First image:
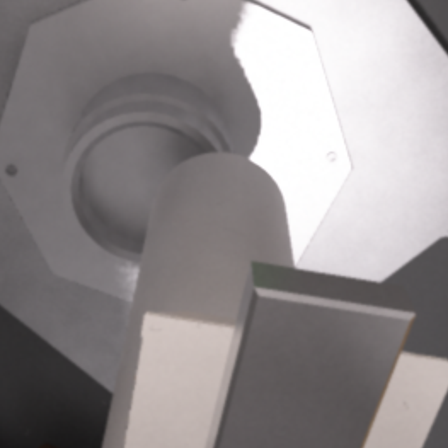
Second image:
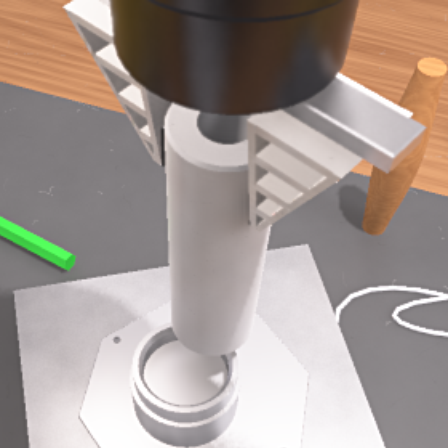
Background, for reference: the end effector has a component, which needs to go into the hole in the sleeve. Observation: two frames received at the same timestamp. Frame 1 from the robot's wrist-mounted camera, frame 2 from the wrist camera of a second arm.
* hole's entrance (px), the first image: (146, 196)
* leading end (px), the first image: (219, 217)
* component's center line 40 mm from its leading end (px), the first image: (217, 288)
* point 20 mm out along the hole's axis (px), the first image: (142, 224)
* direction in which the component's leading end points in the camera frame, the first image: [0.03, -0.55, 0.84]
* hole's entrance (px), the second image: (185, 364)
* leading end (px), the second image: (212, 319)
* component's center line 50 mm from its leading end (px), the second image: (217, 253)
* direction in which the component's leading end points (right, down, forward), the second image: [-0.03, 0.44, 0.90]
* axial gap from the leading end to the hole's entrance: 12 mm
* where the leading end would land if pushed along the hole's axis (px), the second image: (211, 333)
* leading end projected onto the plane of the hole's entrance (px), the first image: (218, 200)

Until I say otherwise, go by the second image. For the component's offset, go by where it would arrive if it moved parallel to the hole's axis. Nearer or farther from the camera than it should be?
farther

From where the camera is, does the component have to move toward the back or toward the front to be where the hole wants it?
front

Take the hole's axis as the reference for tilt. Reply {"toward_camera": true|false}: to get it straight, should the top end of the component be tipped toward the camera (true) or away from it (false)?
{"toward_camera": false}

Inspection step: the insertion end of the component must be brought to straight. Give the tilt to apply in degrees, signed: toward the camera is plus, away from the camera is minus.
2°

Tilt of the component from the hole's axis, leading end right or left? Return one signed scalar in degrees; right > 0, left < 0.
0

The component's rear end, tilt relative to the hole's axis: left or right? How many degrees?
0°

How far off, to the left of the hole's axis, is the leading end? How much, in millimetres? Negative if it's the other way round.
-12

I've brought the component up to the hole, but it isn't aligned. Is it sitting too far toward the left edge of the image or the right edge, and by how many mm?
The right edge, 12 mm
